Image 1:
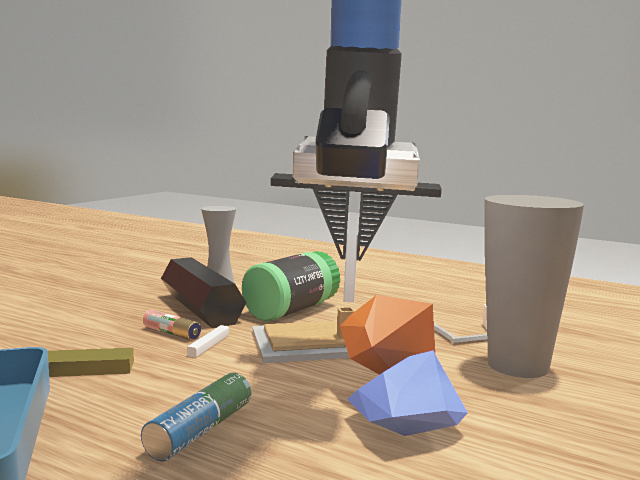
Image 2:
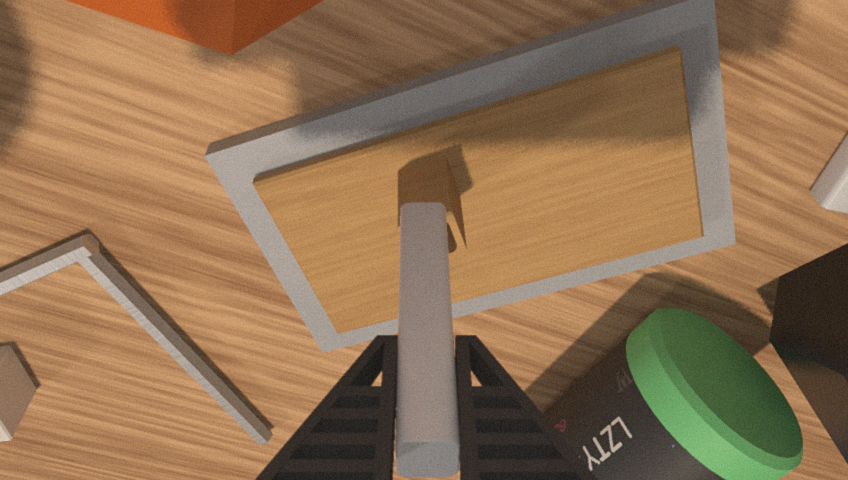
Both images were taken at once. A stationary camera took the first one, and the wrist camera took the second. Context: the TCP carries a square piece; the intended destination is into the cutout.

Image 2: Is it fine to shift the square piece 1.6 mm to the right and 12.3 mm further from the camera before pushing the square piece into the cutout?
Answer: No. Twist the square piece 18° anticlockwise, as seen from its tail end. Then make that move, and guide it straight in.
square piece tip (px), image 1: [348, 300]
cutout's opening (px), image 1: [346, 309]
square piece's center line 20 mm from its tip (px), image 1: [350, 273]
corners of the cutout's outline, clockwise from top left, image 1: [339, 307], [350, 307], [353, 310], [342, 311]
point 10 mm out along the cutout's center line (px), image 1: [346, 296]
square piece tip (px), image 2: [423, 220]
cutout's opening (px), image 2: [433, 240]
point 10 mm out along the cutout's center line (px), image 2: [435, 273]
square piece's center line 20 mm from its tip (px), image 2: [424, 299]
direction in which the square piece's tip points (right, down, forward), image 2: [-0.02, -0.64, 0.77]
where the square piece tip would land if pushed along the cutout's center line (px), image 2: [421, 188]
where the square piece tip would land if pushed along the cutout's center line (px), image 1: [348, 314]
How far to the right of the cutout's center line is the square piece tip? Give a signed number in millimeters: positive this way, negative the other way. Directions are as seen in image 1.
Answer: 1.6
